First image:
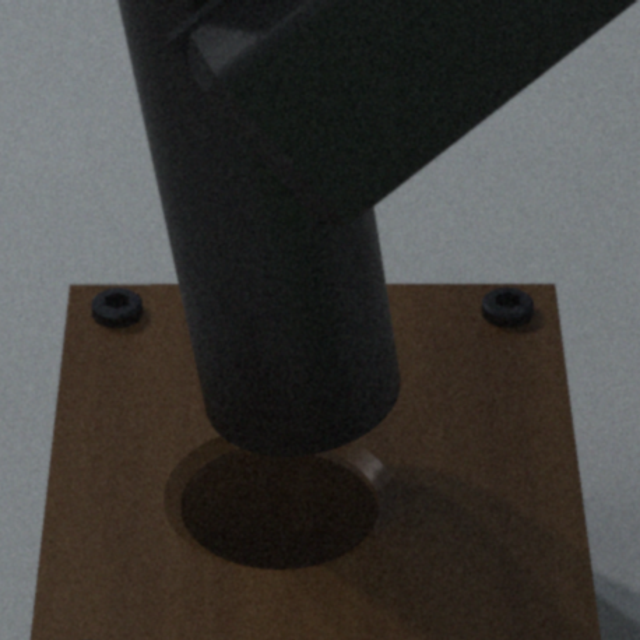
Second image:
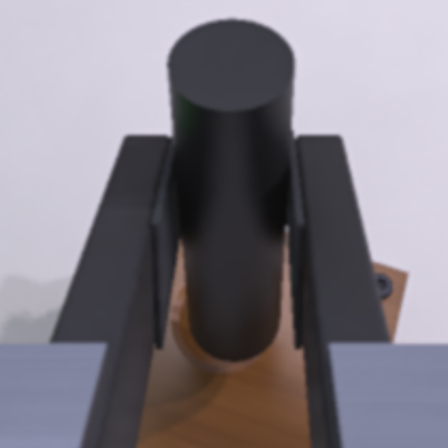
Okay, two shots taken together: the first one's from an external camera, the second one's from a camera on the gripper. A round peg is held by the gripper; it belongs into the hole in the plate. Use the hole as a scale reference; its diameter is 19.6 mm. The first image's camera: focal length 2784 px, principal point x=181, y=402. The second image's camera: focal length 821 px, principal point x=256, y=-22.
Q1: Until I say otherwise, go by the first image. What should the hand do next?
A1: Swing the round peg's back end 8 degrees right and 2 degrees away from the camera, pivoting on its tip. Move the round peg 2.3 mm left and 3.6 mm toward the camera. Then slide it straight in.
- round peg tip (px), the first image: x=302, y=391
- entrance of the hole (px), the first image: x=279, y=496
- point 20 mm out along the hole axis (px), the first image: x=278, y=332
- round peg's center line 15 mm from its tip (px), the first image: x=279, y=269
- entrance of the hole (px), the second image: x=223, y=317
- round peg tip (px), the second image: x=234, y=316
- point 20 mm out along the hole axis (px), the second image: x=220, y=281
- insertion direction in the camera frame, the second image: [0.00, 0.67, 0.74]
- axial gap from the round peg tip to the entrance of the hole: 10.2 mm
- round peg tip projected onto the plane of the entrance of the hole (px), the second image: x=235, y=333
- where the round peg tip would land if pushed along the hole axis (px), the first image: x=302, y=473
